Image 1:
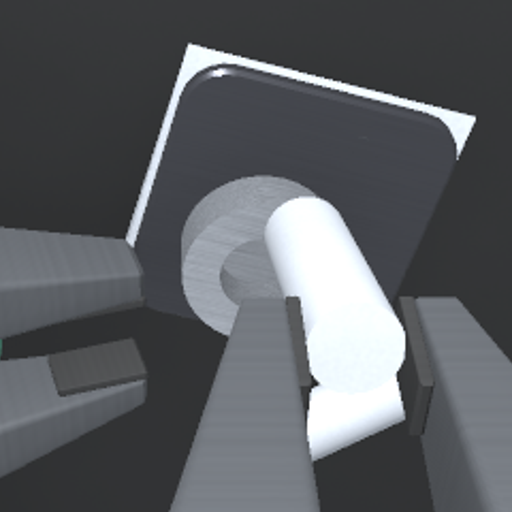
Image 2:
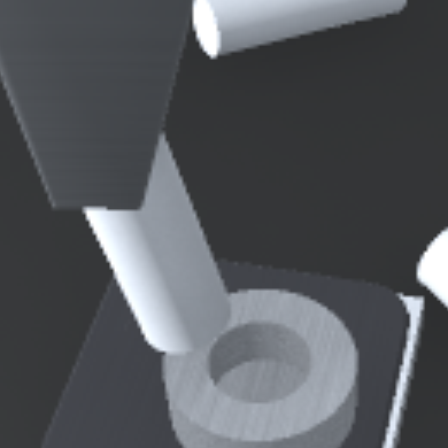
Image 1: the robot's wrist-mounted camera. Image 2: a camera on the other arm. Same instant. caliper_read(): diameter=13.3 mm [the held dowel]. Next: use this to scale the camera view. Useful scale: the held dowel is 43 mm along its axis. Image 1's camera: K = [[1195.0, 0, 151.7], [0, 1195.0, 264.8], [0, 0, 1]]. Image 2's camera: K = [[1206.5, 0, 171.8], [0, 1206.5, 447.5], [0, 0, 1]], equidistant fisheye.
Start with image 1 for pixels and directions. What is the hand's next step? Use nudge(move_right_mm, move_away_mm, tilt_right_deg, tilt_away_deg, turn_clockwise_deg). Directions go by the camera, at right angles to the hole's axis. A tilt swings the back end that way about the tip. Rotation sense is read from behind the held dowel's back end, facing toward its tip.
nudge(-7.9, 8.7, -4, 11, 0)
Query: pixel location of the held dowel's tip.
(304, 235)
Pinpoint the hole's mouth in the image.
(263, 275)
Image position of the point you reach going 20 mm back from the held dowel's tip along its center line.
(325, 281)
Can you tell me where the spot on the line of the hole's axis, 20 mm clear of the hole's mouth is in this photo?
(274, 345)
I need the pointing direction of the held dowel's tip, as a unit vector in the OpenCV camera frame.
[-0.04, -0.37, 0.93]
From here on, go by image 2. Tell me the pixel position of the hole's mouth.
(259, 361)
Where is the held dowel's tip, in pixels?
(187, 317)
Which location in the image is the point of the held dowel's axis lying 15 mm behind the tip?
(155, 245)
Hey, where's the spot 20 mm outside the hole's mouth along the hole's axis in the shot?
(252, 265)
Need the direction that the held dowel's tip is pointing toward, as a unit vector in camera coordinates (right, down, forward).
[0.29, 0.57, 0.76]
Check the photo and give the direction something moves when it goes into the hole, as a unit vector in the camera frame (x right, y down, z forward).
[0.10, 0.57, 0.82]
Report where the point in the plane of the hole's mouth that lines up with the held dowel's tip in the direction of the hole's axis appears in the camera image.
(189, 333)
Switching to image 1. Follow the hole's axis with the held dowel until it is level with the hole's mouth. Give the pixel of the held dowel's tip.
(302, 224)
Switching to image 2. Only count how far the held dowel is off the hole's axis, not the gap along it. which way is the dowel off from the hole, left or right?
left
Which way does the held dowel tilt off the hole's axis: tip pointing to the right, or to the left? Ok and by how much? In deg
11° right
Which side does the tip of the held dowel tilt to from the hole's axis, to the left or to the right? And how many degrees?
11° right
